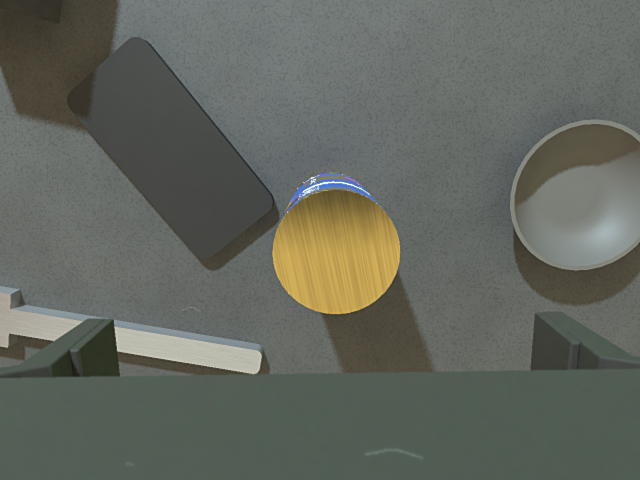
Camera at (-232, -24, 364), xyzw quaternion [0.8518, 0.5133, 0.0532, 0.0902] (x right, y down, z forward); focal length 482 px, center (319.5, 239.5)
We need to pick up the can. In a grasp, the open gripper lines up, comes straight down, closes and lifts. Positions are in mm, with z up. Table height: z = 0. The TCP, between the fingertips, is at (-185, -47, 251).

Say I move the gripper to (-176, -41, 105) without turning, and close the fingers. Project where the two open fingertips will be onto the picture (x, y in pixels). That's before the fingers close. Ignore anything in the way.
(245, 245) and (434, 242)

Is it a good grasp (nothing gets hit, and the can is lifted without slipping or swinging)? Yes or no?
Yes

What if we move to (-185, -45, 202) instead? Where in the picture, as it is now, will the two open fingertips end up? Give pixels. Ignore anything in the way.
(181, 290) and (477, 285)

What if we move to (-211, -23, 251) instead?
(146, 219) and (585, 212)

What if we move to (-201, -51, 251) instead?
(70, 304) and (492, 298)

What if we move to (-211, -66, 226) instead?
(54, 272) and (403, 267)

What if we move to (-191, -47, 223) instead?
(145, 297) and (484, 292)

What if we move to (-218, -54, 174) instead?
(137, 207) and (399, 203)

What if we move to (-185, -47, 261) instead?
(98, 372) and (549, 365)
